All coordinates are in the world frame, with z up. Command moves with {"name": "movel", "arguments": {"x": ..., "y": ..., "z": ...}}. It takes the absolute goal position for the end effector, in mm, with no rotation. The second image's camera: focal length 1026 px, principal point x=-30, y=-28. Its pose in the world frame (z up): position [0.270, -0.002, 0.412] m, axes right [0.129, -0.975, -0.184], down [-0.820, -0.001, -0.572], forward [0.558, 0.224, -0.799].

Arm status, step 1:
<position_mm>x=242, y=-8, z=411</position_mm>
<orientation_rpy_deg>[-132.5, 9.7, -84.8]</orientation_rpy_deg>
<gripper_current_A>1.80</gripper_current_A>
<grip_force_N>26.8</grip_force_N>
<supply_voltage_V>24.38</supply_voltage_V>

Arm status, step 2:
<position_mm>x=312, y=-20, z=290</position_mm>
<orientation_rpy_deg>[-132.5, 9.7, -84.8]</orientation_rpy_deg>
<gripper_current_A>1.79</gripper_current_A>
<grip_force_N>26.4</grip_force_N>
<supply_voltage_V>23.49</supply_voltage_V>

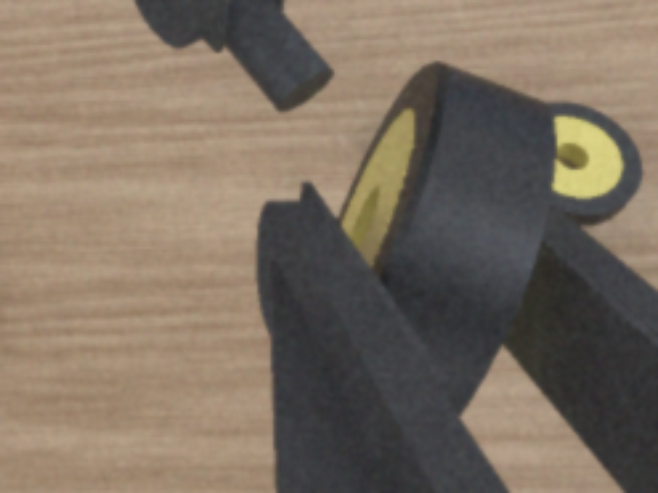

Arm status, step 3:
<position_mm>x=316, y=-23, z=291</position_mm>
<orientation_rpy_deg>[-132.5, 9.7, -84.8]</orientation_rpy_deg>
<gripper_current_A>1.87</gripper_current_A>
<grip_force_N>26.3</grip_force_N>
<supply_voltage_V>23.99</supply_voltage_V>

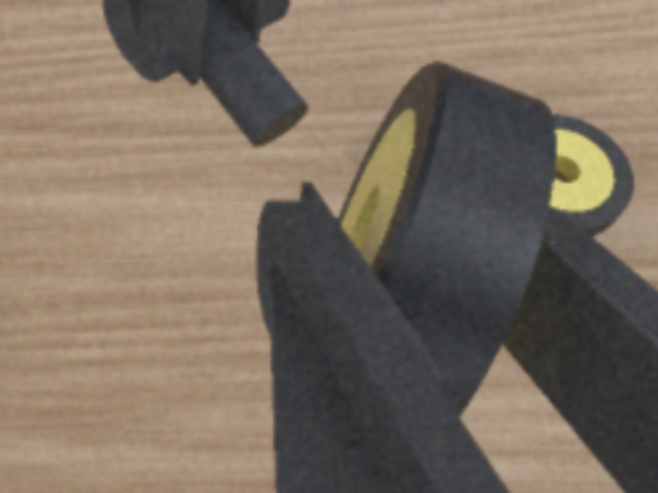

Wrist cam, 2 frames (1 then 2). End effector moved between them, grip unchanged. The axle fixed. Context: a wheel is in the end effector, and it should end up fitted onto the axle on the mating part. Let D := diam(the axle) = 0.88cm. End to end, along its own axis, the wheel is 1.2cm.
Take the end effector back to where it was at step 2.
{"name": "movel", "arguments": {"x": 312, "y": -20, "z": 290}}
